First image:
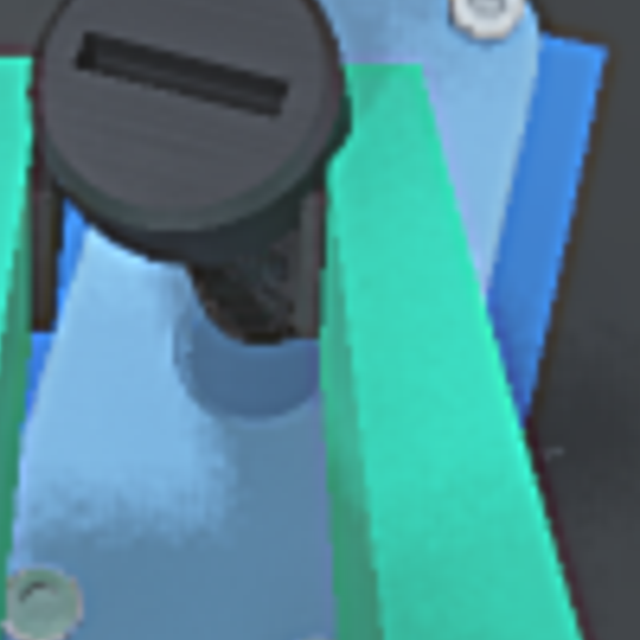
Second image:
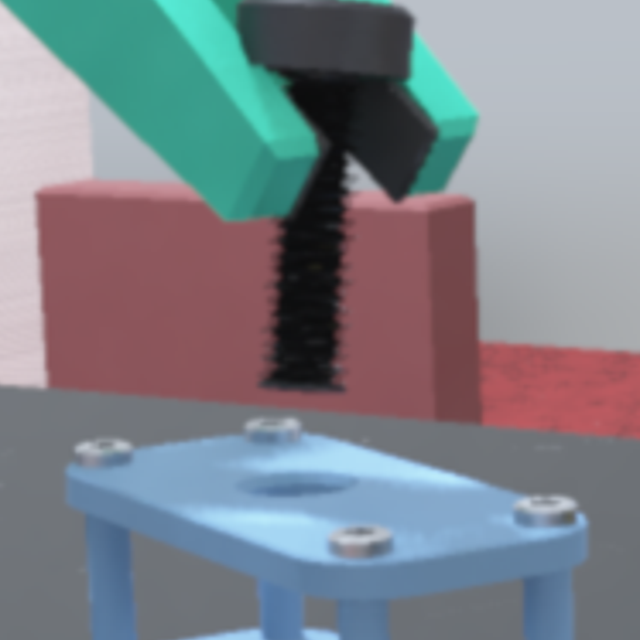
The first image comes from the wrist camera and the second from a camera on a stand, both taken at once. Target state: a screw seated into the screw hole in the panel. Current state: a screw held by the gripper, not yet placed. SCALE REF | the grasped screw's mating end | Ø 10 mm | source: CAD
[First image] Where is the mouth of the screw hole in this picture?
(258, 347)
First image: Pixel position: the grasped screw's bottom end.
(265, 287)
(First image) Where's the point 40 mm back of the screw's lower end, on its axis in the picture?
(184, 84)
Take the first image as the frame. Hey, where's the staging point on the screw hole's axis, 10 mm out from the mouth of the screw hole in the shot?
(263, 308)
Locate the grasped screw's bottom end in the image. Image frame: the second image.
(301, 390)
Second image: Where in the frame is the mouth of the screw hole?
(297, 483)
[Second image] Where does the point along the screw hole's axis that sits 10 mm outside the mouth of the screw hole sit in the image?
(293, 392)
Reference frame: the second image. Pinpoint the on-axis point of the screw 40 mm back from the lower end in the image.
(325, 16)
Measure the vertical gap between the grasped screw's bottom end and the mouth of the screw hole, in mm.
10.4 mm
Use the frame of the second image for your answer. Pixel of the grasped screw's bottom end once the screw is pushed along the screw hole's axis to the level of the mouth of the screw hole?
(306, 485)
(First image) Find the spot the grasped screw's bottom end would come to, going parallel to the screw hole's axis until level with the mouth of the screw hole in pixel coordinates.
(259, 329)
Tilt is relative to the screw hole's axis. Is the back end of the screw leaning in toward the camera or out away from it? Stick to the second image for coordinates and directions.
away
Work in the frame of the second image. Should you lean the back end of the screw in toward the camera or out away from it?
toward
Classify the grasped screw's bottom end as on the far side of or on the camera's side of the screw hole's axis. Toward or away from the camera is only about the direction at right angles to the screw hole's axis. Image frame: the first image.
far side
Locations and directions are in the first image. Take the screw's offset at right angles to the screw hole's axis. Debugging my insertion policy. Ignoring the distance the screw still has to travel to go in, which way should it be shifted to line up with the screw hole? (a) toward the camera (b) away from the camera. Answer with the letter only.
a
